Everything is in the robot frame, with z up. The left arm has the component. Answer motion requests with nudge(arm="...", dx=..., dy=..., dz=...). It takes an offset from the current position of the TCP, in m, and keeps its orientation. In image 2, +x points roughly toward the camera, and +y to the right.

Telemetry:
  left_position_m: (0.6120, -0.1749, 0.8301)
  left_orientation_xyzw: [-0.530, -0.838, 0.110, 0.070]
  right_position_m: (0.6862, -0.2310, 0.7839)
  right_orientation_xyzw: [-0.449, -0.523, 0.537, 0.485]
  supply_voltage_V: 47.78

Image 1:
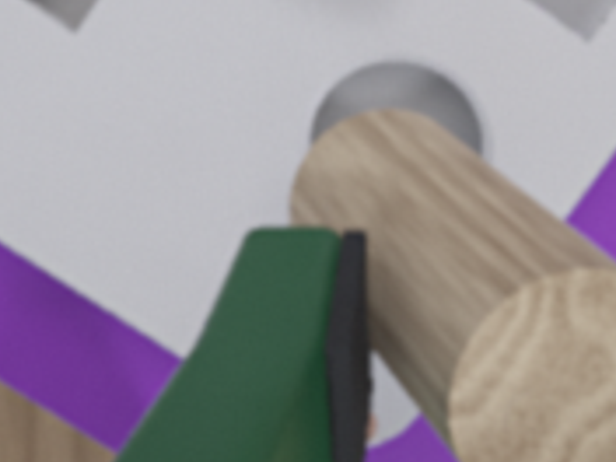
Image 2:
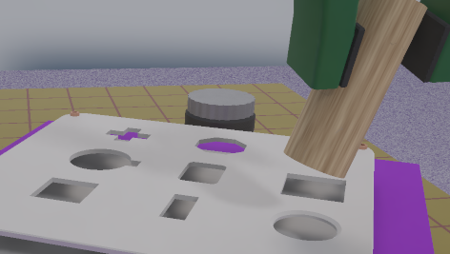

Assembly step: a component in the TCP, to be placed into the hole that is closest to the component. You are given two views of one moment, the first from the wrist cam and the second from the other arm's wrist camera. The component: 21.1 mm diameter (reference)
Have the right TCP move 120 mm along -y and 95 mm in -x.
nudge(arm="right", dx=-0.0950, dy=-0.1200, dz=0.0000)
